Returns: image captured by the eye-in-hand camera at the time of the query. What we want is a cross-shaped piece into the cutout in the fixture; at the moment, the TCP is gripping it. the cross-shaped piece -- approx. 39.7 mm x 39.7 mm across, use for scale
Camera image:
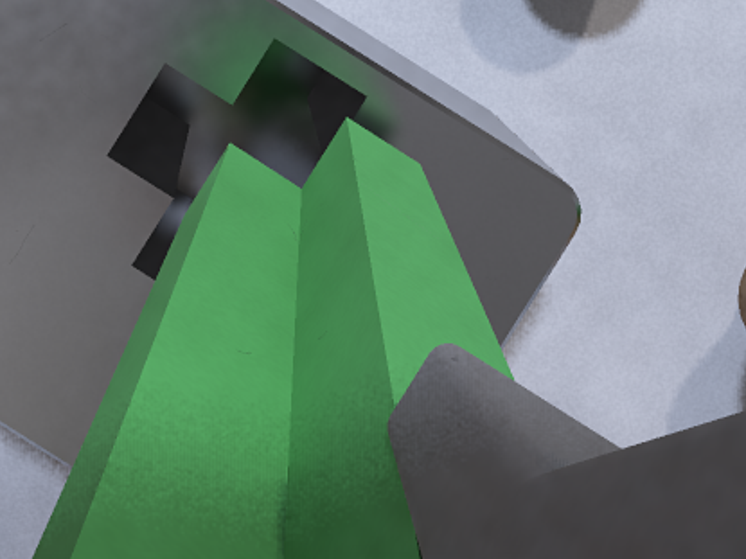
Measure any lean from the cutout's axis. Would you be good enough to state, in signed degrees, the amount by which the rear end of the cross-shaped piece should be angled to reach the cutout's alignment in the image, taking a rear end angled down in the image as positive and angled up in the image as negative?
+2°
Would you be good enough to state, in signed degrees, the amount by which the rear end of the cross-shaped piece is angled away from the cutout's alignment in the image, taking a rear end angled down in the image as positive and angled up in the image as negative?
-2°
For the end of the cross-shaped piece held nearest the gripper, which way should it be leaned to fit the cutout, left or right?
right
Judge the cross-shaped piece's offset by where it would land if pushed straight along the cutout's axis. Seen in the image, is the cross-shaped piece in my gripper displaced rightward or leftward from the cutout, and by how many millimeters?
Rightward, 10.2 mm
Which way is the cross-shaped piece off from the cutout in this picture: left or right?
right
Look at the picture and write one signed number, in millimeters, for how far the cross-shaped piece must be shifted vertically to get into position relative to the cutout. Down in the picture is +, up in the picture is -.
-7.3 mm
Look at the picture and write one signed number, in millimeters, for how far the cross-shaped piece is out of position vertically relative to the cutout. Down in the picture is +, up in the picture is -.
+7.3 mm
